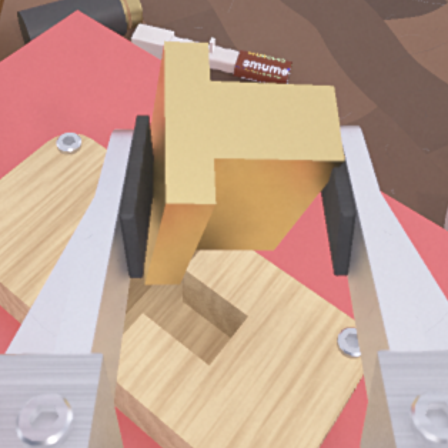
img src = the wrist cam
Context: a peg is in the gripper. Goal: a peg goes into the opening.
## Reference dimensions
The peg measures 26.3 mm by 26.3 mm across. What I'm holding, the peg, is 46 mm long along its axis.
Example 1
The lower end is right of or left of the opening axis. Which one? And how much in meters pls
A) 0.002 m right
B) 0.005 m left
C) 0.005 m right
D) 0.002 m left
C
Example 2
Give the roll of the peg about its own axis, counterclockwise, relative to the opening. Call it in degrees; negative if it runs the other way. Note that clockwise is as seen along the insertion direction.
42
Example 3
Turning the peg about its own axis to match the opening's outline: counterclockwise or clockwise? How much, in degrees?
clockwise, 42°
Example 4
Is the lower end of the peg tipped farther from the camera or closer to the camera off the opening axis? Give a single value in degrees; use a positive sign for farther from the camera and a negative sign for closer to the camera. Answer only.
14
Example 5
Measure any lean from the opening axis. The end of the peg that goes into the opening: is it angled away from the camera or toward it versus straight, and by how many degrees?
Away from the camera, 14°
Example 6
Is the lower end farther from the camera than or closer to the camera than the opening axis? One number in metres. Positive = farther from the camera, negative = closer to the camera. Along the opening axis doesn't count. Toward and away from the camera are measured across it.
0.004
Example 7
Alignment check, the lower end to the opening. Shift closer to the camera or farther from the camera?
closer
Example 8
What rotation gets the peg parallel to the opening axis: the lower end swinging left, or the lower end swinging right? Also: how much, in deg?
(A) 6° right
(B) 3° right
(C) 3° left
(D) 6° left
A
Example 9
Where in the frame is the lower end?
(209, 220)
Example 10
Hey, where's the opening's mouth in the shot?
(180, 303)
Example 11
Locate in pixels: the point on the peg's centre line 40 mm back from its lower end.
(246, 136)
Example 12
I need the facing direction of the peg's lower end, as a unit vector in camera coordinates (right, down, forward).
[-0.16, 0.47, 0.87]
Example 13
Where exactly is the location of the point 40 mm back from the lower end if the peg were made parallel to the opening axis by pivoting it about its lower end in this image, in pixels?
(220, 84)
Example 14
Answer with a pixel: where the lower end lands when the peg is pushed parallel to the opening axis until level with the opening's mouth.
(203, 288)
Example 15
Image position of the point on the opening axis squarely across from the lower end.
(182, 236)
